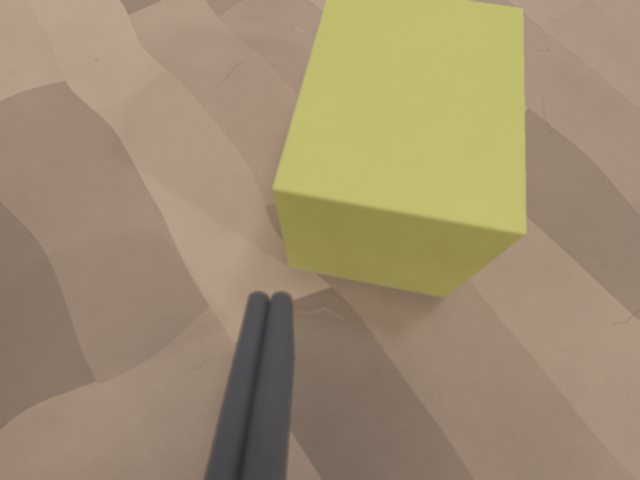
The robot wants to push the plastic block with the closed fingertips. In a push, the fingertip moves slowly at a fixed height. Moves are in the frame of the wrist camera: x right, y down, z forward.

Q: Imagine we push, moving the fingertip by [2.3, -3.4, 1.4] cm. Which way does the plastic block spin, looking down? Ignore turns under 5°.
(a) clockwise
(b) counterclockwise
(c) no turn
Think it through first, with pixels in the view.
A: The push goes from [272, 330] to [367, 188].
In the view, it goes mostly up.
The center of mass is at [393, 152].
The push's line passes through the center of mass.
Pushing up, through the center of mass, slides it with almost no turn.
Answer: c
